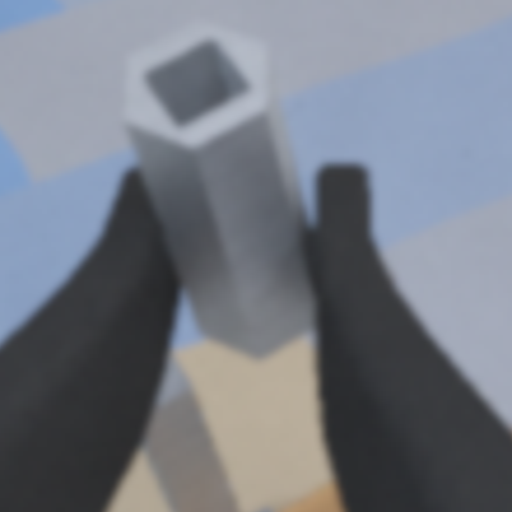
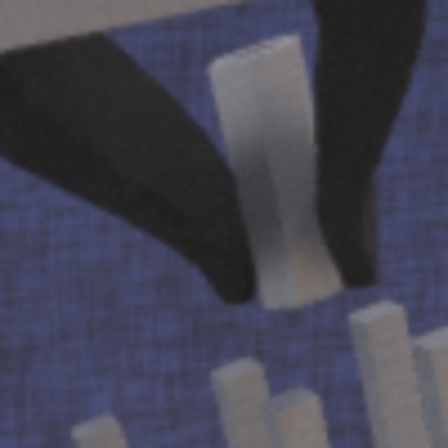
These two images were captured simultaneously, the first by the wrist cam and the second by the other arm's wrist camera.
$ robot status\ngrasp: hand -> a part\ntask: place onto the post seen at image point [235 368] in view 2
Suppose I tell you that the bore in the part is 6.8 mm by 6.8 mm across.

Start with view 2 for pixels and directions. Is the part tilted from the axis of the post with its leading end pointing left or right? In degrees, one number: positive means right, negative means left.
0
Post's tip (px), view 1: x=149, y=379
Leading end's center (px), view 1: x=260, y=302
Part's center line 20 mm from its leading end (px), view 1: x=223, y=176
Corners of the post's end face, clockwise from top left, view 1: x=106, y=372, x=163, y=338, x=193, y=386, x=135, y=420
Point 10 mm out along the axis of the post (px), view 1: x=126, y=325
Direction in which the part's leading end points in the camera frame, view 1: [0.13, 0.64, 0.76]
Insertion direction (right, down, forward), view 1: [0.14, 0.64, 0.76]
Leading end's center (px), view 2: x=306, y=292
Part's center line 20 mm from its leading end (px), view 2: x=274, y=149
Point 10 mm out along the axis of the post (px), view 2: x=218, y=303
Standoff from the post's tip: 8 mm
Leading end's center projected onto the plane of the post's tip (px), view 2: x=317, y=343
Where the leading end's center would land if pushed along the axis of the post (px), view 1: x=273, y=343
